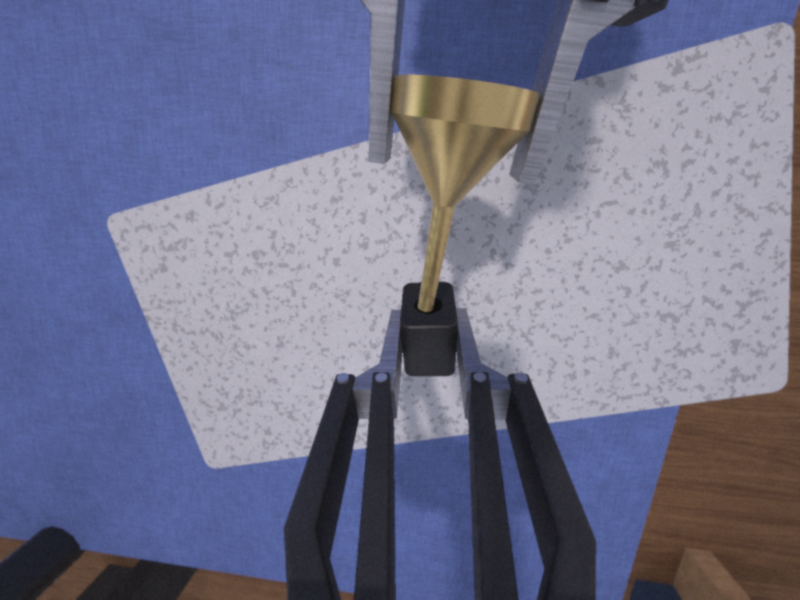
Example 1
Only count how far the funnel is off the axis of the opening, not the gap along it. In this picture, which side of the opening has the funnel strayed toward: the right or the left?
It has strayed toward the left.
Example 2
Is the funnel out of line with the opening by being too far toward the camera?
Yes
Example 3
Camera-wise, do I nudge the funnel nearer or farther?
farther
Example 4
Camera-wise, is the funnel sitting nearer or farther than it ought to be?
nearer
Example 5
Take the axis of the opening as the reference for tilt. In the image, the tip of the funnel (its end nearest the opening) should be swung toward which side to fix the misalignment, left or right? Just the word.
right
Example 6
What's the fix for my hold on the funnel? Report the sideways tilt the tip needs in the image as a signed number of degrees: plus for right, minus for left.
10°
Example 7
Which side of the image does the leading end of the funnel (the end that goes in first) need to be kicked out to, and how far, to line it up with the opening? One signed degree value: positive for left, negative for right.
-10°
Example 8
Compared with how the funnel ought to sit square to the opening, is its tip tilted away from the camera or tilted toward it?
Toward it
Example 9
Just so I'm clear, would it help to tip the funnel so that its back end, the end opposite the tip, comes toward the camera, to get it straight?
Yes
